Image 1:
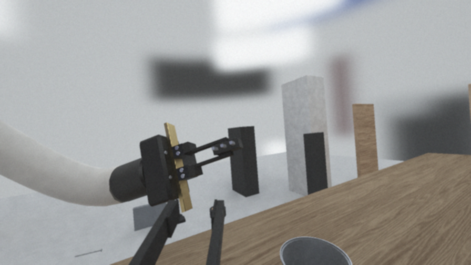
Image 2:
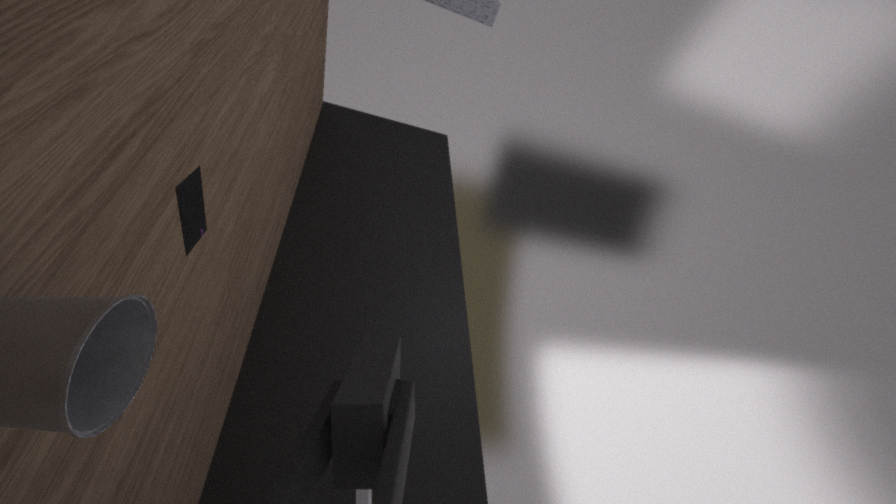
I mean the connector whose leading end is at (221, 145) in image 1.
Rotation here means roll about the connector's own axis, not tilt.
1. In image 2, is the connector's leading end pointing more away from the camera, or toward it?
Away
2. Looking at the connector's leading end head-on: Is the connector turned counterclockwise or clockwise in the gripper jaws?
Clockwise
